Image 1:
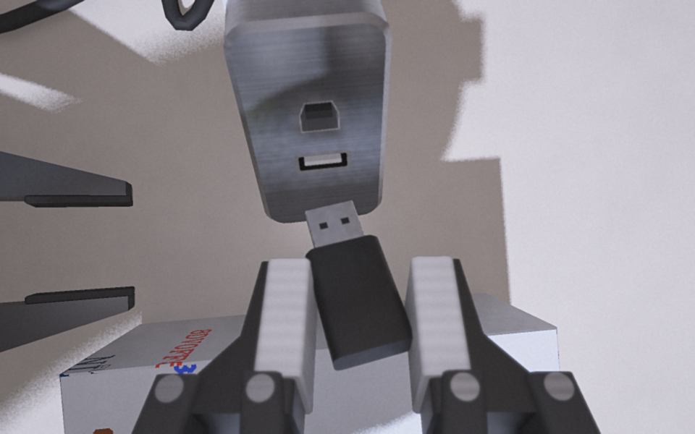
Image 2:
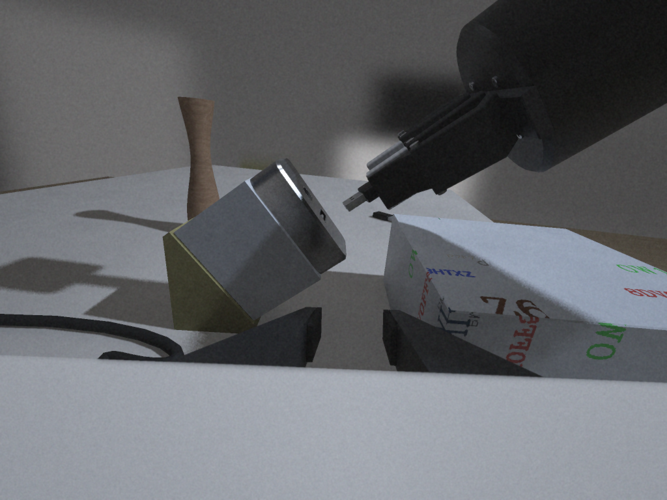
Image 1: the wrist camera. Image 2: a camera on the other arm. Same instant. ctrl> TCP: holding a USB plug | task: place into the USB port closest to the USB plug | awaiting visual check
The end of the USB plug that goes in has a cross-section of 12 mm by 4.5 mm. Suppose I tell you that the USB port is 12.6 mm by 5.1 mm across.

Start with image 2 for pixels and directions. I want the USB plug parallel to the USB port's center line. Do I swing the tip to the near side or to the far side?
far side

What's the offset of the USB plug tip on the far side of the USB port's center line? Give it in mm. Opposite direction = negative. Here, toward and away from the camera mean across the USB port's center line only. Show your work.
Image 2: tip at [345, 207], USB port at [322, 215]
Image 1: tip at [329, 210], USB port at [323, 161]
Let g be the gap along the axis, d the offset away from image 2's camera, and s the offset downward in image 2
s ≈ 3.3 mm
In image 2 it looks 13.5 mm out along the axis: 0.98 g + 0.18 d = 13.5
In image 1 it looks -0.1 mm across the axis (right is positive): 0.97 d - 0.23 s = -0.1
Solving: g = 13.7 mm, d = 0.7 mm
So: 0.7
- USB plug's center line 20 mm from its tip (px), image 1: [350, 279]
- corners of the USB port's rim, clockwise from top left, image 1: [297, 157], [347, 152], [347, 166], [299, 171]
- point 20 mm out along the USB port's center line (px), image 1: [331, 222]
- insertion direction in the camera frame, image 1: [-0.12, -0.78, 0.61]
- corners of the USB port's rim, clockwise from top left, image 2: [320, 208], [325, 215], [325, 221], [319, 214]
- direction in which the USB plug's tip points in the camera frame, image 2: [-0.84, 0.54, 0.03]
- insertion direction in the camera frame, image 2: [-0.83, 0.52, 0.18]
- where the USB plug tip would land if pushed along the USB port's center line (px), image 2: [326, 219]
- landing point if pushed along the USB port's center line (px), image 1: [323, 170]
